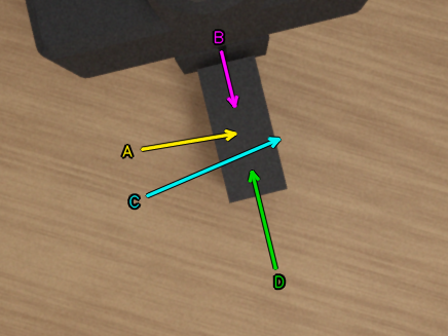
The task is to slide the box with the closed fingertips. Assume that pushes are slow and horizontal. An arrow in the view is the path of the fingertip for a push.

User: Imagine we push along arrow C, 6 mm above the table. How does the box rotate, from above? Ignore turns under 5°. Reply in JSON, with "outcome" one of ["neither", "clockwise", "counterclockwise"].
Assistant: {"outcome": "counterclockwise"}
